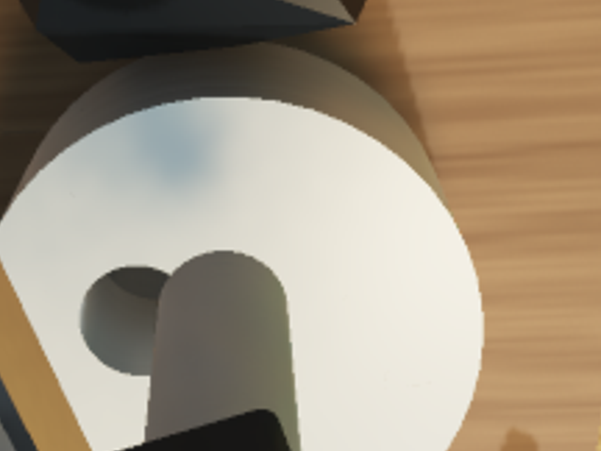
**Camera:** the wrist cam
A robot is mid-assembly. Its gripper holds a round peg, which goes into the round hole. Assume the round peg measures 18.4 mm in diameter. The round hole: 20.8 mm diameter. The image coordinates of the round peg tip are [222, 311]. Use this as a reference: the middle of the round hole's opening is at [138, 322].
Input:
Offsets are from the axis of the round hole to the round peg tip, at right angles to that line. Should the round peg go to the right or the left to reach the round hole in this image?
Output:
The left
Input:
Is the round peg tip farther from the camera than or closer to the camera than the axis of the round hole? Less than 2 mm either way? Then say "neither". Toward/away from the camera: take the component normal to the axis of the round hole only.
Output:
Closer
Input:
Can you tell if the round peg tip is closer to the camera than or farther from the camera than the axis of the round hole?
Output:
Closer
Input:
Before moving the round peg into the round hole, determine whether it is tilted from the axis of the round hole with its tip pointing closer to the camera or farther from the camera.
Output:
Closer
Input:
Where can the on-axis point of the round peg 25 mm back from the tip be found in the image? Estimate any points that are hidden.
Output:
[222, 400]
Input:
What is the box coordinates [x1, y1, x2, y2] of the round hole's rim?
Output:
[79, 265, 198, 375]
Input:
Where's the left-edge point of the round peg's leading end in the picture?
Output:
[158, 303]
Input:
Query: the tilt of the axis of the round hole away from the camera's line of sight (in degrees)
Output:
25°
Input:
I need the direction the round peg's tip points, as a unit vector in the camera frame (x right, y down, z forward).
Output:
[0.05, -0.57, 0.82]
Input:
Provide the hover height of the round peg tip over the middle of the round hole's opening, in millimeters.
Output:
33 mm
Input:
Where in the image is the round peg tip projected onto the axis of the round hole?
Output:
[121, 413]
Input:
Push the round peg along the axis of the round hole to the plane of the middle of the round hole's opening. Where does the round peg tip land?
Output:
[226, 229]
